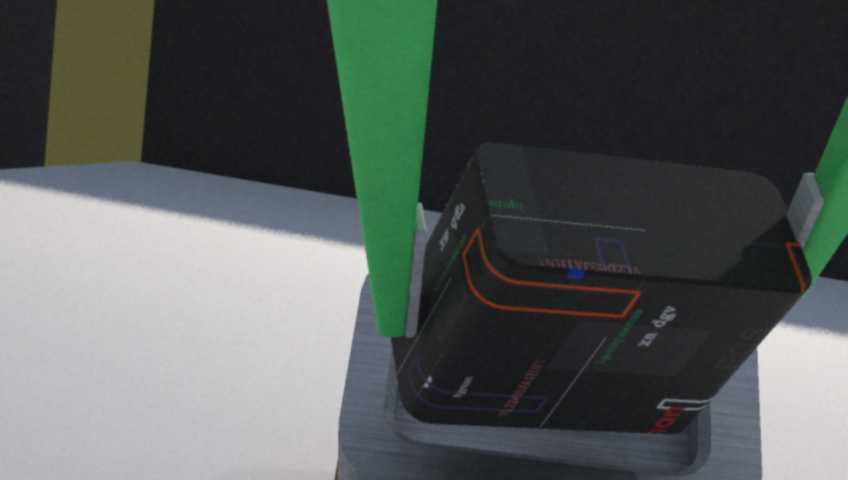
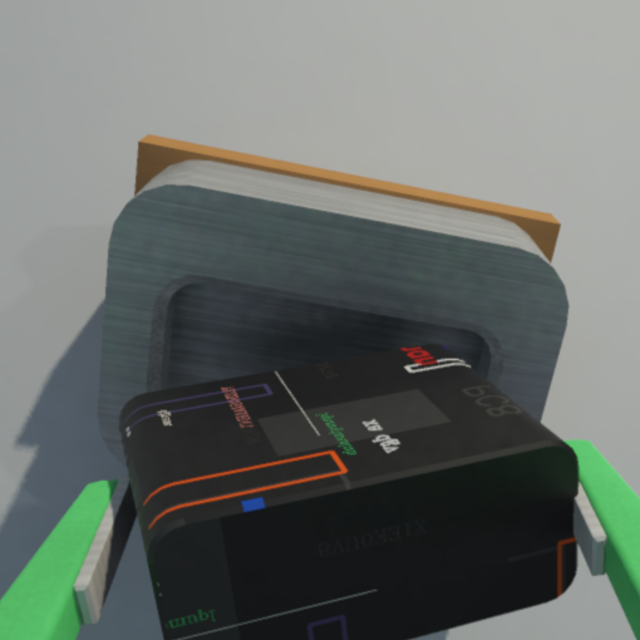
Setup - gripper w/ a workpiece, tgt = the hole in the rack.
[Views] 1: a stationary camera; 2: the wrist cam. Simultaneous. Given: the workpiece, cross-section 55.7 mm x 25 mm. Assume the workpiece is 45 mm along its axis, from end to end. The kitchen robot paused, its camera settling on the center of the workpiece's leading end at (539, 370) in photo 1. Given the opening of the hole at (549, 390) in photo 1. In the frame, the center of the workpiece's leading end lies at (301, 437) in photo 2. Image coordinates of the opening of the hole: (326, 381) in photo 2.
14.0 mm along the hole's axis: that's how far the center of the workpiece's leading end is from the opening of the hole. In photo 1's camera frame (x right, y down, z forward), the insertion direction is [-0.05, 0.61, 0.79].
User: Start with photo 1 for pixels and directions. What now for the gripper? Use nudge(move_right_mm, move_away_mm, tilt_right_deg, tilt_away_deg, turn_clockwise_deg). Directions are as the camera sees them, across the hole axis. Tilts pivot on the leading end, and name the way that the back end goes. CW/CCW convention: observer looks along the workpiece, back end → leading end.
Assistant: nudge(2.4, 5.3, -15, -6, 15)
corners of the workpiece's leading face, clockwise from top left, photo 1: (387, 306), (657, 326), (689, 434), (406, 421)
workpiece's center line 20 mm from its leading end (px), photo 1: (584, 306)
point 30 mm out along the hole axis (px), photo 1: (570, 299)
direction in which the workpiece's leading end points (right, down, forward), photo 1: [-0.32, 0.61, 0.72]
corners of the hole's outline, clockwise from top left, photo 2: (167, 281), (499, 338), (466, 471), (154, 424)
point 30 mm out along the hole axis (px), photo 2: (323, 454)
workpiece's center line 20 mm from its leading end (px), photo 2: (333, 487)
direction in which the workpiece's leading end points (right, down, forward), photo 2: [-0.36, -0.39, 0.85]
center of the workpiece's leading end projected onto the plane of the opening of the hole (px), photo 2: (304, 404)
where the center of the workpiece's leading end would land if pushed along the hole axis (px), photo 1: (531, 410)
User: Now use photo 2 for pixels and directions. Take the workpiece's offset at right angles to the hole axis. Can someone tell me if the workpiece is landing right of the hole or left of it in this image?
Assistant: It's landing left of it.
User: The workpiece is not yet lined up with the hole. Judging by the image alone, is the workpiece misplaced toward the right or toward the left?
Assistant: Toward the left
